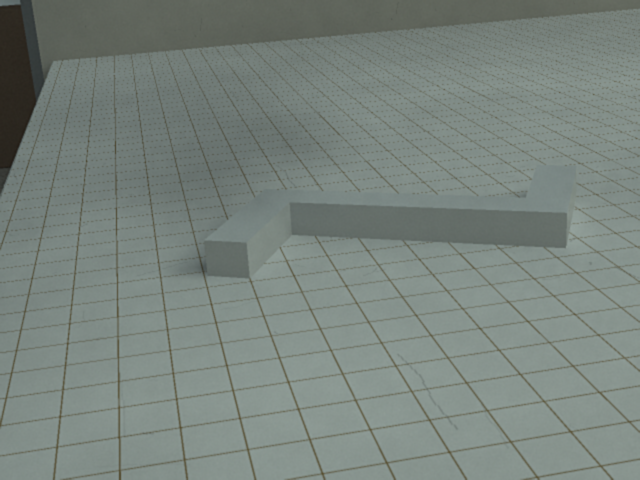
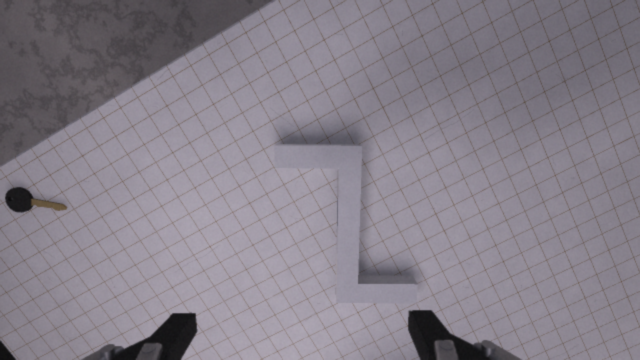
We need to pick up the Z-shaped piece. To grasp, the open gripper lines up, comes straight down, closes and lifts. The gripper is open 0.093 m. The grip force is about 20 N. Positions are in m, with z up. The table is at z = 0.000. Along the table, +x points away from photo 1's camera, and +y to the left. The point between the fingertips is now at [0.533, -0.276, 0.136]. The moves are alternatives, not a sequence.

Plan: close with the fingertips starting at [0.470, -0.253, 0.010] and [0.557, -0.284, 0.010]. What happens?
A finger hits the Z-shaped piece on the way in.

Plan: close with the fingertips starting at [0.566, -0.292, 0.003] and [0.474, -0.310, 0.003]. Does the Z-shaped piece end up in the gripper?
No

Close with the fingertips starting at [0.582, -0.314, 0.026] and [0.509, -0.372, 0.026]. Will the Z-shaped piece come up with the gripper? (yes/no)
no

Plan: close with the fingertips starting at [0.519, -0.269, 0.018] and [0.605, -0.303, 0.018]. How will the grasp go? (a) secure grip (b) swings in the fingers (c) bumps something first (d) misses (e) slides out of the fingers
d
